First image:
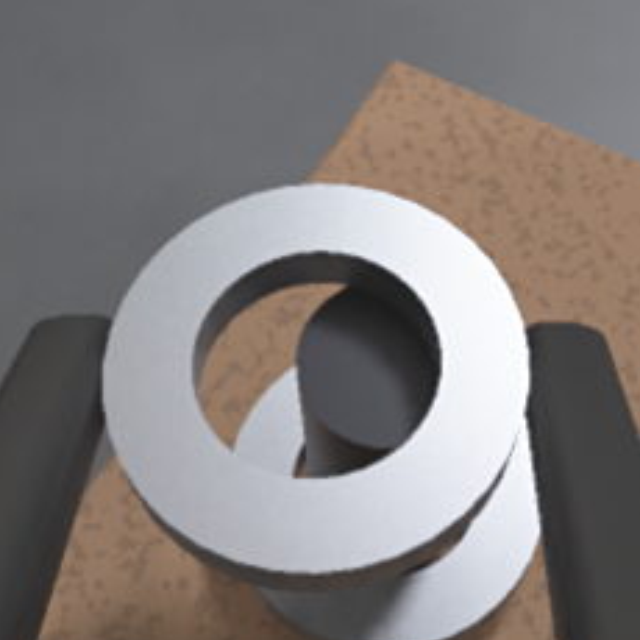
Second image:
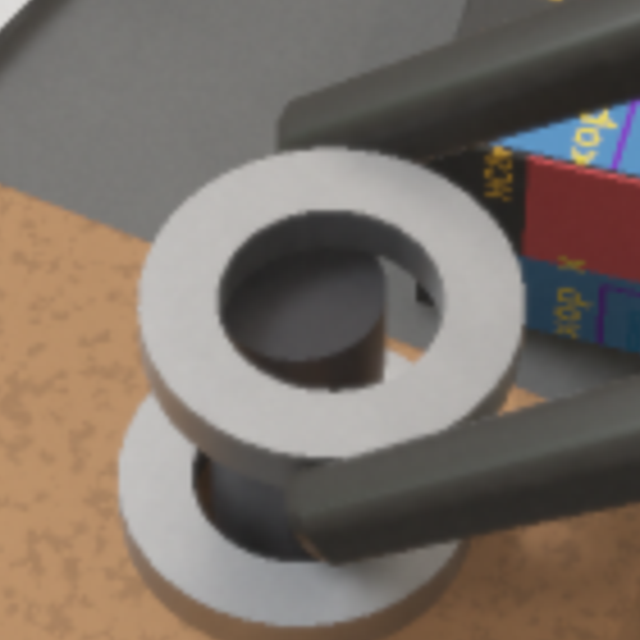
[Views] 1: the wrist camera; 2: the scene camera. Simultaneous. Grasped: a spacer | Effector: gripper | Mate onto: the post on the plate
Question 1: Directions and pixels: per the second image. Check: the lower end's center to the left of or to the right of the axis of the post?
Right

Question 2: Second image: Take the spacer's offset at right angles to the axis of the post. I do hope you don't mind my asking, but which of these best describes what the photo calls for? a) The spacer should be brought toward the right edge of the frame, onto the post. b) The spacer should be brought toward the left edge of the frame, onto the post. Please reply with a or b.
b

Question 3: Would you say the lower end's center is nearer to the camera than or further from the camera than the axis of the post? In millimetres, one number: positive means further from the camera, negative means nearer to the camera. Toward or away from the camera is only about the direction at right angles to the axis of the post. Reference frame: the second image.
-5.2

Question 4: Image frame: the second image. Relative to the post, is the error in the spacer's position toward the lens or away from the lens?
Toward the lens

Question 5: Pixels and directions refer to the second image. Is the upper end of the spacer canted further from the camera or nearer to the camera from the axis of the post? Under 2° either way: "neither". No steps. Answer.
neither

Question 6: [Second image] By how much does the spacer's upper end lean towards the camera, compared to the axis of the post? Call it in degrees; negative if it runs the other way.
0
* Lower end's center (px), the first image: (320, 387)
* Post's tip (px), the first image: (389, 358)
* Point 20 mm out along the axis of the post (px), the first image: (392, 218)
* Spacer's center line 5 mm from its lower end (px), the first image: (317, 358)
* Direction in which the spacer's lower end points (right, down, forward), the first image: [-0.04, 0.58, 0.81]
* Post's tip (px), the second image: (296, 287)
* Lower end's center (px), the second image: (330, 337)
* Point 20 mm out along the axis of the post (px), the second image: (296, 133)
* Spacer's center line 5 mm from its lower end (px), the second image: (330, 300)
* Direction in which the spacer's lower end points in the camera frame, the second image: [0.03, 0.64, 0.77]
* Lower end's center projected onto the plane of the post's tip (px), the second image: (330, 339)
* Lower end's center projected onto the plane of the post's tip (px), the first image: (320, 388)
